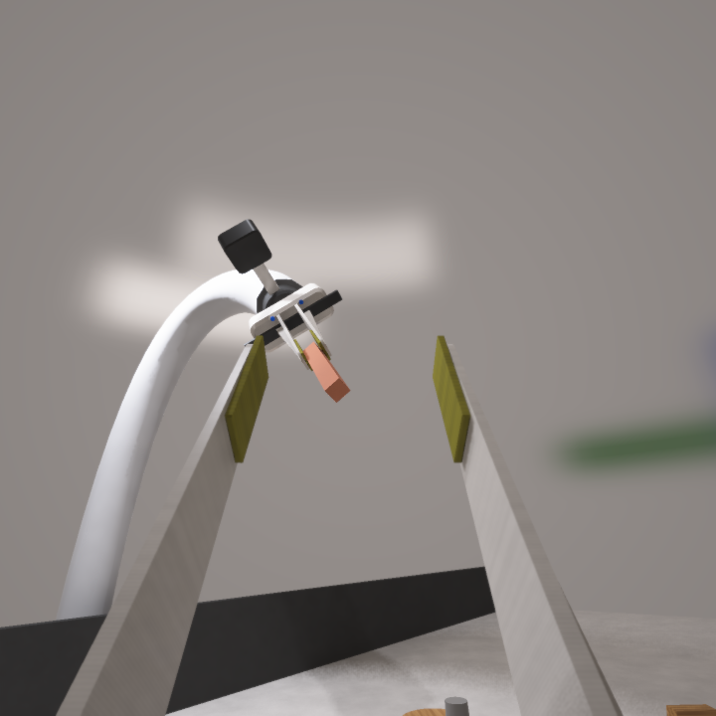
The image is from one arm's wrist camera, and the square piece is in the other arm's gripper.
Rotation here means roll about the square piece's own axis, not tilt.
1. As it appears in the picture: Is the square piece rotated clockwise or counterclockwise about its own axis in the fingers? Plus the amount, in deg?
11 deg counterclockwise
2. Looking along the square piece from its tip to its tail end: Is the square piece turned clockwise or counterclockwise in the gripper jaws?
Counterclockwise
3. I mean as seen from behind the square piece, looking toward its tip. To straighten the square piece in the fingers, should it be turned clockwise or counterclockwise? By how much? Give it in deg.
11 deg counterclockwise
